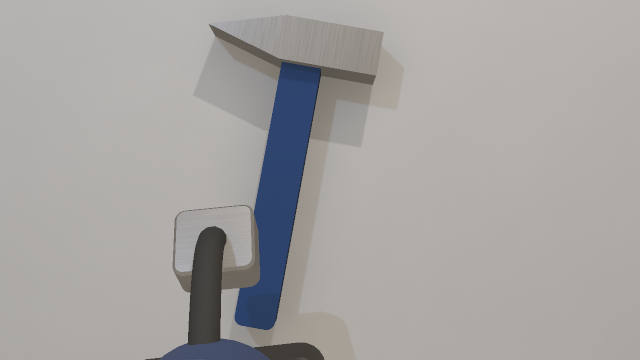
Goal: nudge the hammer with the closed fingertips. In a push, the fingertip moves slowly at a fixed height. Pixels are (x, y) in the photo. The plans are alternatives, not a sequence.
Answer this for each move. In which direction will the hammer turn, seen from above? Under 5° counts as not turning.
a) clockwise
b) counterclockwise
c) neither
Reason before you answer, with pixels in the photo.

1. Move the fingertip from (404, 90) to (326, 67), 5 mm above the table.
Center of mass: (308, 61)
Looking along the push, its line passes 1 mm right of the center of mass.
That leaves almost no lever to turn it.
Answer: c

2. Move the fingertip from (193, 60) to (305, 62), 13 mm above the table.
Center of mass: (308, 61)
Looking along the push, its line passes 1 mm right of the center of mass.
That leaves almost no lever to turn it.
Answer: c

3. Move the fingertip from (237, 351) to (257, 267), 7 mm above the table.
Center of mass: (308, 61)
Looking along the push, its line passes 1 mm left of the center of mass.
That leaves almost no lever to turn it.
Answer: c
